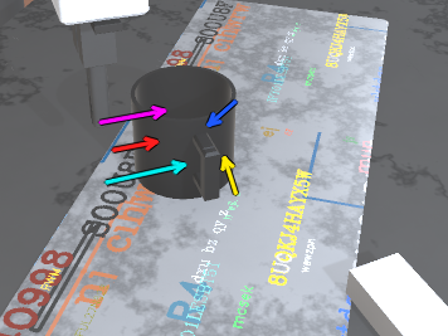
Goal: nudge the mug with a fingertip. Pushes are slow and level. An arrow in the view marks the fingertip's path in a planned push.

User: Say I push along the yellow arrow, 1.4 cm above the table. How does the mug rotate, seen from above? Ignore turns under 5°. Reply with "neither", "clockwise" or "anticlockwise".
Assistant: anticlockwise
